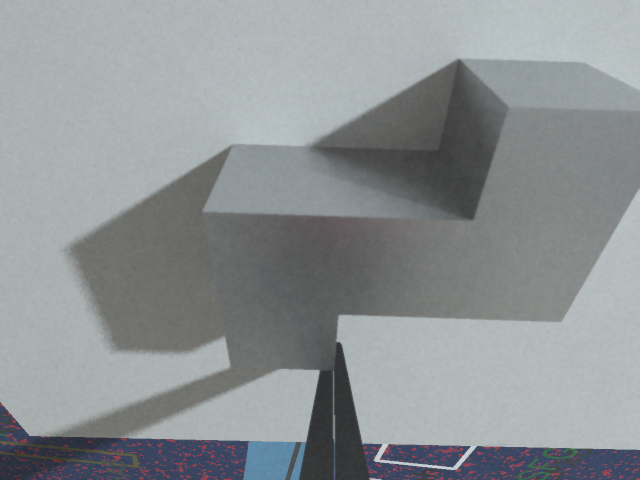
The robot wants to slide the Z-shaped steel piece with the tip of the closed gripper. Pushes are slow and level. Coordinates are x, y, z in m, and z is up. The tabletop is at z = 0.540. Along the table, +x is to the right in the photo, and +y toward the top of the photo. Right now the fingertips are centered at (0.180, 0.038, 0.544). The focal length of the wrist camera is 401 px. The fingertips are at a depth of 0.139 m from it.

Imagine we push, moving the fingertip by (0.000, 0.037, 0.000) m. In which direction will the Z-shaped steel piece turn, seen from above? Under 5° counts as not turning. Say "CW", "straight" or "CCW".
CW

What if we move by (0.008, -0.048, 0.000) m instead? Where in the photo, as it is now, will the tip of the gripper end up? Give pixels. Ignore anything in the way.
(350, 420)
